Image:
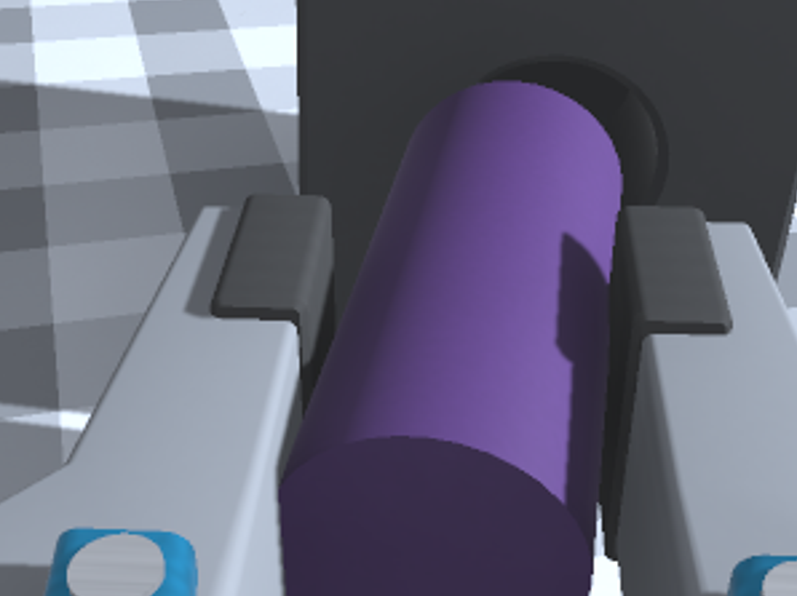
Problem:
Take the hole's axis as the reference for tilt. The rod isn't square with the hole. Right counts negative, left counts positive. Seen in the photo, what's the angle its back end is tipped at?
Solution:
7°
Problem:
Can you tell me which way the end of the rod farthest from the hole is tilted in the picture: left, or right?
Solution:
Left
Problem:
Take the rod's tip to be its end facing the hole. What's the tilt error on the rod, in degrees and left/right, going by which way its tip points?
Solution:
7° right
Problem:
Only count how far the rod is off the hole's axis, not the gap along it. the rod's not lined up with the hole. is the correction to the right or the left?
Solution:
to the right
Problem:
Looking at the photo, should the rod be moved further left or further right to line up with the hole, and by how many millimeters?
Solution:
Further right, 3.8 mm
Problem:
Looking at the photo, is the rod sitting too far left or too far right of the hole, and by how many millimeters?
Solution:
Too far left, 3.8 mm
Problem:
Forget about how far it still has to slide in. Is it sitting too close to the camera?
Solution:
Yes
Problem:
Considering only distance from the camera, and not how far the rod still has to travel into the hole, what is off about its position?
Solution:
It is too close to the camera
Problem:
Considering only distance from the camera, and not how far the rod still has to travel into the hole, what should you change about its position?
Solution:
Move it farther from the camera
